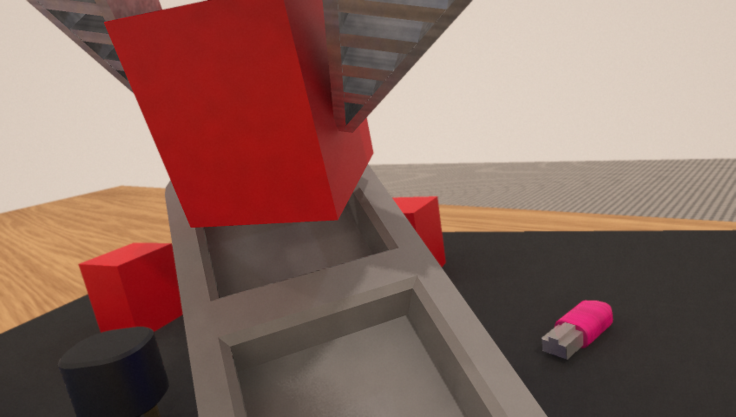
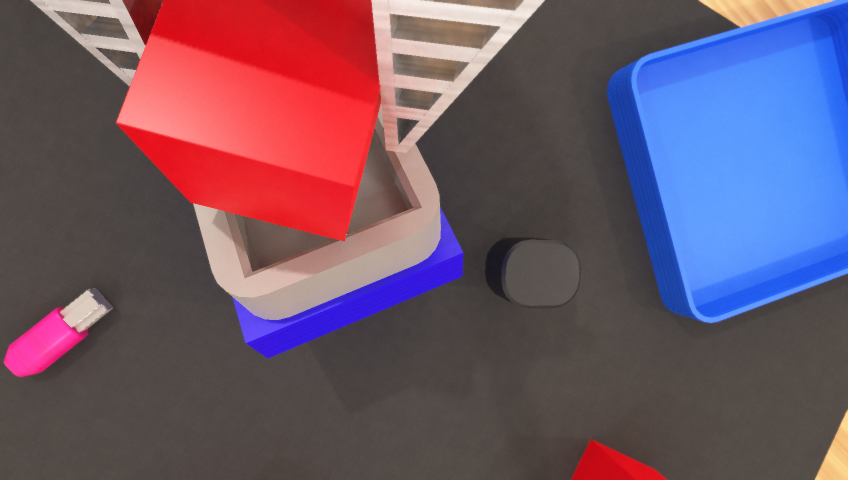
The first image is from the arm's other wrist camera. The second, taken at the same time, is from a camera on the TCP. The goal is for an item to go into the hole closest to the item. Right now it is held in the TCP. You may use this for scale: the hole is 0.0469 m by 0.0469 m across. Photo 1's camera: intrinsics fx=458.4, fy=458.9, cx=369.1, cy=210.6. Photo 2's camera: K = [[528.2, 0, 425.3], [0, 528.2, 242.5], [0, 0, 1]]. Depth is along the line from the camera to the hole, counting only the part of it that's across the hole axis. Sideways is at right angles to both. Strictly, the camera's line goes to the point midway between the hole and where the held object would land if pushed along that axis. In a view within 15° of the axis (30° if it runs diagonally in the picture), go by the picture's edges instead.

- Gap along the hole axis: 9.1 mm
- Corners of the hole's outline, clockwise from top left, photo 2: (209, 137), (354, 84), (412, 204), (249, 269)

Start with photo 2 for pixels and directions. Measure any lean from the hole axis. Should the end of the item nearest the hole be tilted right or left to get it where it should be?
right

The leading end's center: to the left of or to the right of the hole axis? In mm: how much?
2.1 mm left

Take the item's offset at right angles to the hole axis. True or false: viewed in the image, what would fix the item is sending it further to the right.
True
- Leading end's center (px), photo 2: (290, 152)
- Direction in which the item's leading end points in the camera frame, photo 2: [-0.18, 0.19, 0.96]

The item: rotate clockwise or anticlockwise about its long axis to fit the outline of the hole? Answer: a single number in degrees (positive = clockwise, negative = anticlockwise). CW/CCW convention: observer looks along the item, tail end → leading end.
-35
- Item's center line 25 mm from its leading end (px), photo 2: (282, 113)
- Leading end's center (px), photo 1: (290, 187)
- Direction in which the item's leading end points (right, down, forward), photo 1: [0.18, 0.87, 0.46]

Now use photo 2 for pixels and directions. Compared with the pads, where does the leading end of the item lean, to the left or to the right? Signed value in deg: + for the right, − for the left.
-15
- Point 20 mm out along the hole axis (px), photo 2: (286, 126)
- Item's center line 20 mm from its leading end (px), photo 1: (270, 120)
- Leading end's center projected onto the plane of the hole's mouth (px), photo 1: (292, 211)
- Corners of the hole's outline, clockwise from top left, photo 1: (192, 182), (332, 154), (389, 245), (217, 293)
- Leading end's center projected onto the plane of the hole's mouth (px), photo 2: (299, 170)
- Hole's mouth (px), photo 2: (306, 169)
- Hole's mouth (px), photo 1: (284, 212)
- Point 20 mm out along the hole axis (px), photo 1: (279, 156)

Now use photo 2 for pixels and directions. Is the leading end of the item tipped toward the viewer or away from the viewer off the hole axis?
Away
